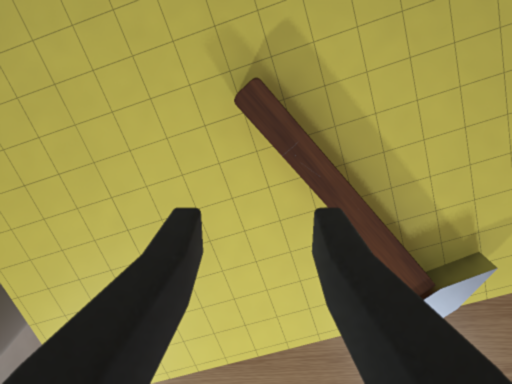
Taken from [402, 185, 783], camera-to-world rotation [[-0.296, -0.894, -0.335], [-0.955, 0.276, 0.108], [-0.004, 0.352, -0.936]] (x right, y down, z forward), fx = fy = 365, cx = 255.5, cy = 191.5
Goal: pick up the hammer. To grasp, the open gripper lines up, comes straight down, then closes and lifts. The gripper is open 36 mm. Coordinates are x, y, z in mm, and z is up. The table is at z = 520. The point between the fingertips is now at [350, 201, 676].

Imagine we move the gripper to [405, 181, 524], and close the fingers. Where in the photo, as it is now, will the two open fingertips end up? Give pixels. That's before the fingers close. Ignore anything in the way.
[234, 47] and [288, 47]

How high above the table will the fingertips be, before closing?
4 mm

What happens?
The fingers miss it, and close on air.
